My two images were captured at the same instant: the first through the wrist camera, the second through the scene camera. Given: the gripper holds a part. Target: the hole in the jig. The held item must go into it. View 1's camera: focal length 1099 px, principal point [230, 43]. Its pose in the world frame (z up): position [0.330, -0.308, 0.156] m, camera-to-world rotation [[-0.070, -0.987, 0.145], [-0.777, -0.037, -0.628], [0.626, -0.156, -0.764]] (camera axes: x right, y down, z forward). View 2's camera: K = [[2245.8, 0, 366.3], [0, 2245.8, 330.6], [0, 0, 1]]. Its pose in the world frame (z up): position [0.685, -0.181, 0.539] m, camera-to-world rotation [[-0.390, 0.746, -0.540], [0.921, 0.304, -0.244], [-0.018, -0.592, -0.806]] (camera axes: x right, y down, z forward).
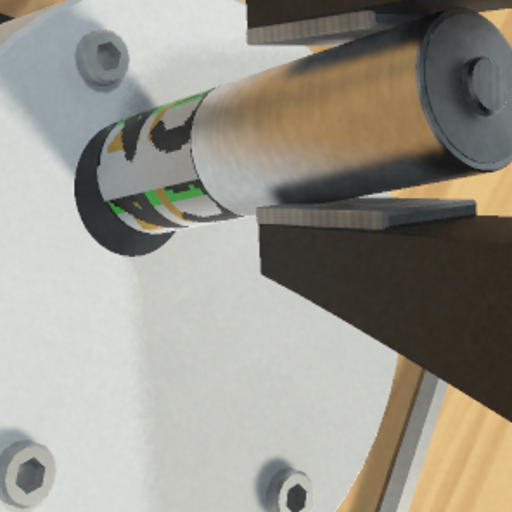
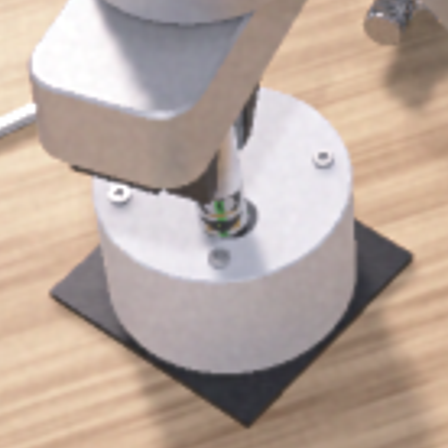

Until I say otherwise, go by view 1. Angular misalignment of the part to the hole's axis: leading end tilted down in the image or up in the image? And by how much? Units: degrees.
Down, 4.6 degrees
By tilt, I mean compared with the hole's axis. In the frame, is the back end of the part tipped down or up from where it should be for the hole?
up
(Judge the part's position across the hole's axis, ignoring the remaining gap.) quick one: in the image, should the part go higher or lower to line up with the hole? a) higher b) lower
b
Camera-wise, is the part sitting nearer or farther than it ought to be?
farther
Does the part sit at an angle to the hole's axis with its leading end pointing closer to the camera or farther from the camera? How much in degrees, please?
Farther, 0.2 degrees
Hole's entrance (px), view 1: [133, 187]
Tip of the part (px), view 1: [147, 173]
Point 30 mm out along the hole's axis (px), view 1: [306, 170]
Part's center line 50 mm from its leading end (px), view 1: [477, 87]
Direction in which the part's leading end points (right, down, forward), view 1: [-0.61, 0.23, 0.75]
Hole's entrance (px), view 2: [230, 216]
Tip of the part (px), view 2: [222, 217]
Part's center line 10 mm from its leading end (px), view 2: [219, 197]
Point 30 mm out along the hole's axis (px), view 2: [223, 147]
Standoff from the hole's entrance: 0.7 mm
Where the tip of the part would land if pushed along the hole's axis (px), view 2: [222, 219]
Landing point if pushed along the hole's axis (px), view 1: [143, 174]
